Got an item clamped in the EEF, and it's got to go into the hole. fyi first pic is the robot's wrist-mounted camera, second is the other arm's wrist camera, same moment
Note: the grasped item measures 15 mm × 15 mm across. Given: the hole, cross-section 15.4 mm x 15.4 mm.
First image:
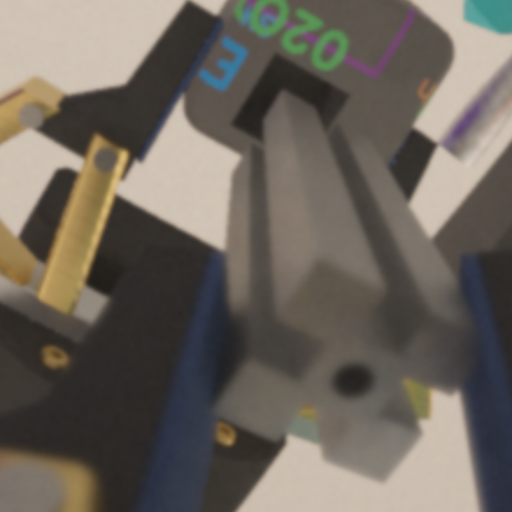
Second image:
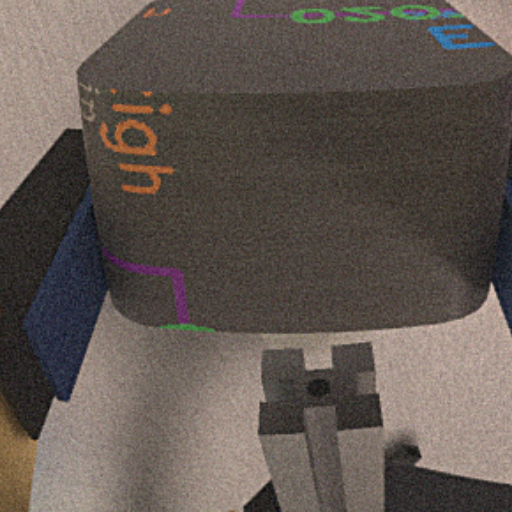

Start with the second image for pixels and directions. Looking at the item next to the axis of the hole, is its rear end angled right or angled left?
Right

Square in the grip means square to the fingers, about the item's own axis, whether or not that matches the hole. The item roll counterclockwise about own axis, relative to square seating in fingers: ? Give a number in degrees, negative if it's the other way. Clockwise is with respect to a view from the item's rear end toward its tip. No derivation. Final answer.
-31

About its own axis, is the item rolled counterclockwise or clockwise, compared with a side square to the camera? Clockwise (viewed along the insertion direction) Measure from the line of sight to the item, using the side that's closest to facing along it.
Counterclockwise

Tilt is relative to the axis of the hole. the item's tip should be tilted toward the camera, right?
no

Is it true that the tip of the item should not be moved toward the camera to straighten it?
Yes
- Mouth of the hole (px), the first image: (290, 110)
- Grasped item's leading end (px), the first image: (300, 156)
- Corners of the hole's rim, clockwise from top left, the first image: (275, 52), (351, 94), (304, 165), (229, 124)
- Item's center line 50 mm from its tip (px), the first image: (333, 301)
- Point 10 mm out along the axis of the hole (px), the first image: (294, 130)
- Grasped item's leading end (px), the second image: (318, 387)
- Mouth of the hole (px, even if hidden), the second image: (319, 271)
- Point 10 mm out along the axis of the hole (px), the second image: (319, 331)
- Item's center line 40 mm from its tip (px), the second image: (335, 501)
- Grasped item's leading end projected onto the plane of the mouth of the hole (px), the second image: (319, 271)
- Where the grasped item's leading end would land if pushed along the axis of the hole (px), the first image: (290, 110)
